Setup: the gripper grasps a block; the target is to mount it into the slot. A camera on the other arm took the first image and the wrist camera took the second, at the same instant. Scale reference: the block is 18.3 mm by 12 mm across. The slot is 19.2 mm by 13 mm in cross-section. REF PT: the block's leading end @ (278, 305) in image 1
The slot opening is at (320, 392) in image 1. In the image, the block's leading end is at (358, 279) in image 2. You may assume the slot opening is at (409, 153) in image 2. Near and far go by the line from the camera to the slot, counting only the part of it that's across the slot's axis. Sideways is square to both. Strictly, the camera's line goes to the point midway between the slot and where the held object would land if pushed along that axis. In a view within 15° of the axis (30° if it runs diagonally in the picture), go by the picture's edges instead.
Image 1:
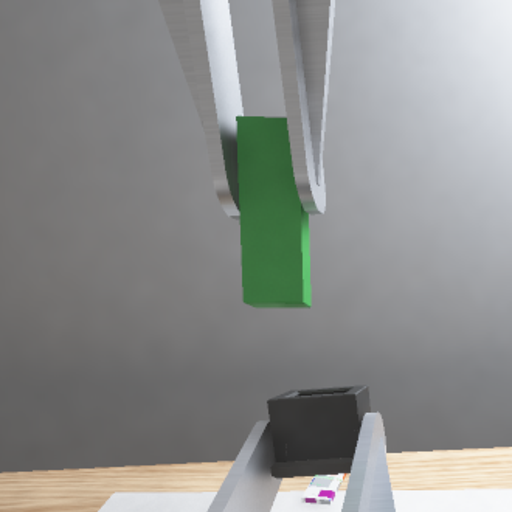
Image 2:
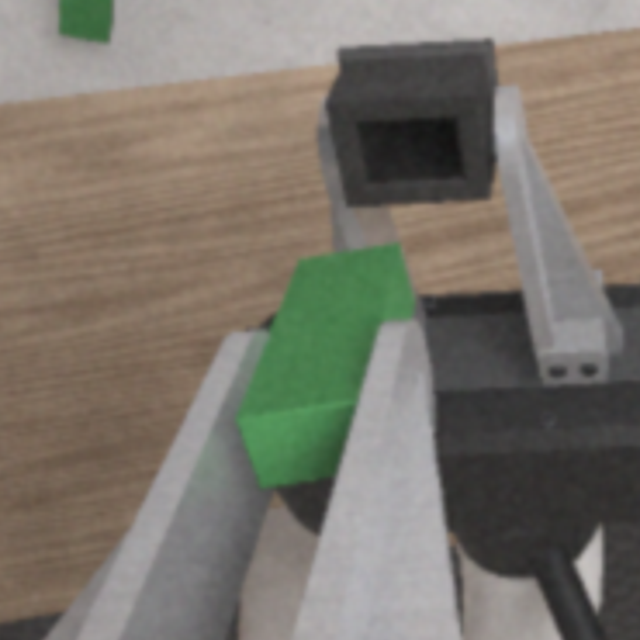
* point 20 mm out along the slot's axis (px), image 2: (395, 201)
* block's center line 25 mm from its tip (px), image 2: (339, 343)
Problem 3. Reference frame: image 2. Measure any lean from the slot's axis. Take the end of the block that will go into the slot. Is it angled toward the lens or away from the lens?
Away from the lens
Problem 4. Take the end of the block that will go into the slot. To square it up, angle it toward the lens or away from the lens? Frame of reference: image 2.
Toward the lens
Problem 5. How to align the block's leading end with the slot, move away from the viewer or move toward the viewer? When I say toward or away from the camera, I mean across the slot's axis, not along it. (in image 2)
toward
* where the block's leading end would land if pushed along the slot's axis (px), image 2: (382, 202)
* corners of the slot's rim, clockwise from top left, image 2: (355, 125), (453, 120), (462, 180), (367, 185)
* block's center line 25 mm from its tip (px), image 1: (275, 225)
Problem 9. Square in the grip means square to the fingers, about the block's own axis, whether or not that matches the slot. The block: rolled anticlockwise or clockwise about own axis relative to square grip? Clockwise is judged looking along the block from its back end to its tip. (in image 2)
anticlockwise
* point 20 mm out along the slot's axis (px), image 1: (313, 334)
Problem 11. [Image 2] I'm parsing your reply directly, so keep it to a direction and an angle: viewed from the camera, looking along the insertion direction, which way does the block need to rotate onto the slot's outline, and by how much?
clockwise 5°
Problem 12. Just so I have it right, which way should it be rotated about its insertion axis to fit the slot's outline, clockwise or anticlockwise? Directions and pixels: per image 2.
Clockwise
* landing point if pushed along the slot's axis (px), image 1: (290, 397)
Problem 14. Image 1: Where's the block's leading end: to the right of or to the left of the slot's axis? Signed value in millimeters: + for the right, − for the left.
-9.8
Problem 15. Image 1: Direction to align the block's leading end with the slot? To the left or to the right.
right
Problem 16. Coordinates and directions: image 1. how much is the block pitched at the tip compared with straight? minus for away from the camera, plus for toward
+5°
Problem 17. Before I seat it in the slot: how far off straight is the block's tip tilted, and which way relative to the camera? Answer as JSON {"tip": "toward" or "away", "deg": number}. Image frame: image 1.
{"tip": "toward", "deg": 5}
